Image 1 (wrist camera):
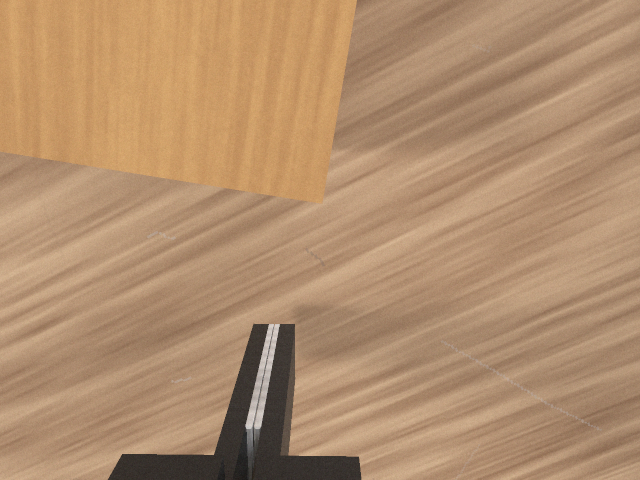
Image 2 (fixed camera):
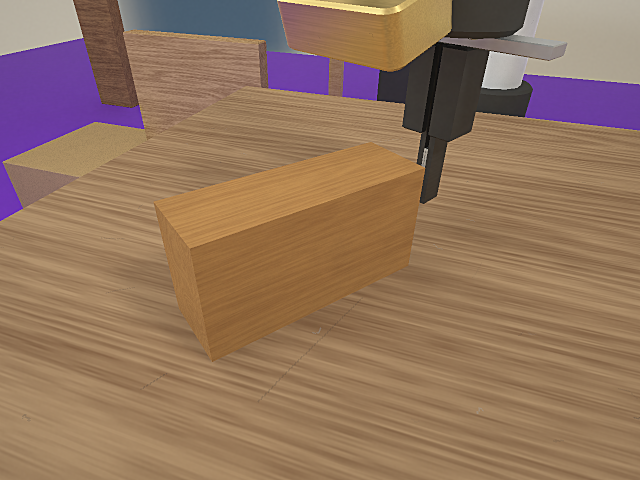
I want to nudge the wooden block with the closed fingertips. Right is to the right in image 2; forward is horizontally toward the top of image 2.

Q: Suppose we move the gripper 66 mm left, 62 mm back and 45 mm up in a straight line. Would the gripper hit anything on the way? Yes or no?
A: Yes
